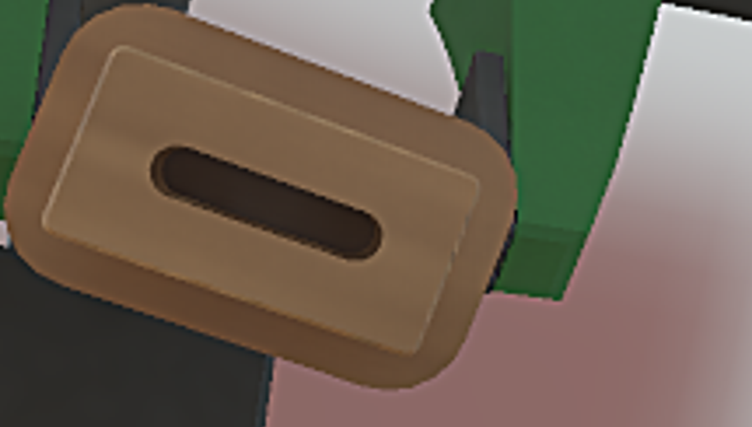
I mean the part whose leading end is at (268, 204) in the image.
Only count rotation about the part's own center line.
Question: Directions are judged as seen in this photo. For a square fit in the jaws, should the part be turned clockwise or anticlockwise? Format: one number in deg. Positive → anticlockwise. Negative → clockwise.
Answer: 12

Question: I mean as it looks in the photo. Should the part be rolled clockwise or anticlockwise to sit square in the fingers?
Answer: anticlockwise
